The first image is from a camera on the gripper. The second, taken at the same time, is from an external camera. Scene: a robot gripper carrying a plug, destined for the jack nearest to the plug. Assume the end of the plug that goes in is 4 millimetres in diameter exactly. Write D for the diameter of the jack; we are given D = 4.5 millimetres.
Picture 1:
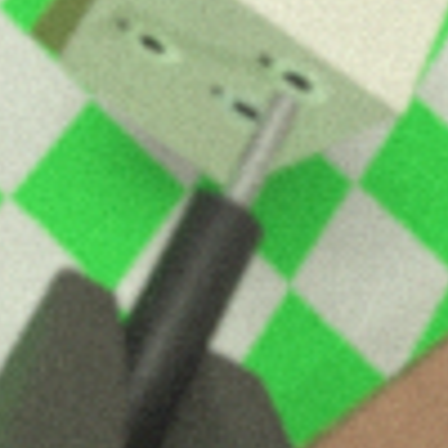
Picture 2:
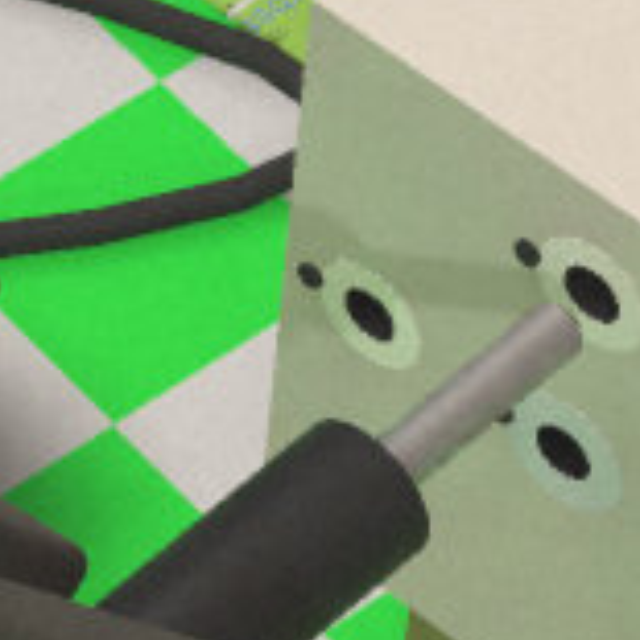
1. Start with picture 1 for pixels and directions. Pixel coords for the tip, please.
(288, 98)
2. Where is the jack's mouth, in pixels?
(297, 81)
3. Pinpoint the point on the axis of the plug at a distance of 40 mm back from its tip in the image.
(143, 377)
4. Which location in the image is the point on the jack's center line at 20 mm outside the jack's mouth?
(234, 211)
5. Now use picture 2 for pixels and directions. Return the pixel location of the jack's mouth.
(591, 294)
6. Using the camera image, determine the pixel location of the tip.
(564, 323)
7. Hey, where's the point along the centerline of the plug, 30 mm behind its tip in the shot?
(231, 599)
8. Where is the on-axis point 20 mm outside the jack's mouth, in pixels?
(379, 480)
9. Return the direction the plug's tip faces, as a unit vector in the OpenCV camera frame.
[0.73, -0.59, 0.34]
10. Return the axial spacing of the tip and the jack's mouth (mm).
2.6 mm
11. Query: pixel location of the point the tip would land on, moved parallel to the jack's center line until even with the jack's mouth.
(591, 299)
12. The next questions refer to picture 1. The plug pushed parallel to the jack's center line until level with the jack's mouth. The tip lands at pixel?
(296, 82)
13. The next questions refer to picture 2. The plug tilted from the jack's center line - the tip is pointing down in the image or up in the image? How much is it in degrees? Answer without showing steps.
down, 1 degree
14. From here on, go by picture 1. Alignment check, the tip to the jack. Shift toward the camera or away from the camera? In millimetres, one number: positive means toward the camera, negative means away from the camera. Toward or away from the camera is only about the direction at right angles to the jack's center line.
0.5
